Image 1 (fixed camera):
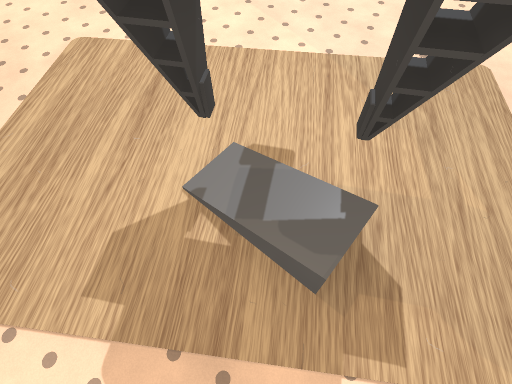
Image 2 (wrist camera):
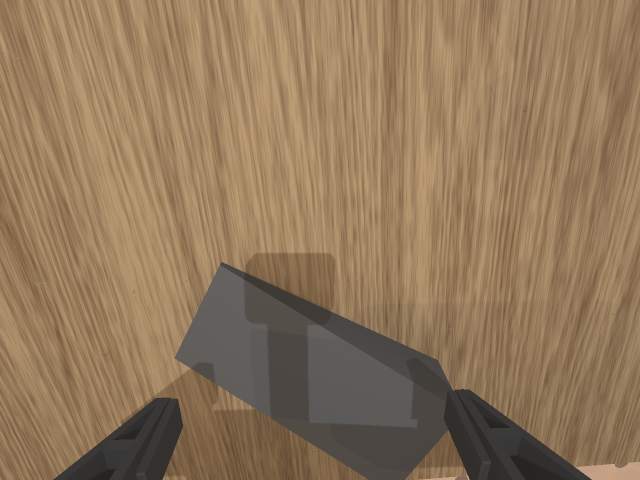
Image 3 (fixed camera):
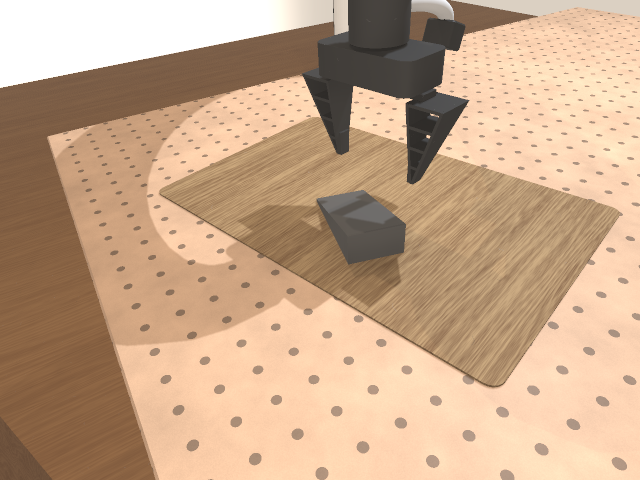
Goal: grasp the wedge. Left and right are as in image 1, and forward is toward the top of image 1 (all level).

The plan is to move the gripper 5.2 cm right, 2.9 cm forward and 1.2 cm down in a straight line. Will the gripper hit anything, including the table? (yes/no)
no
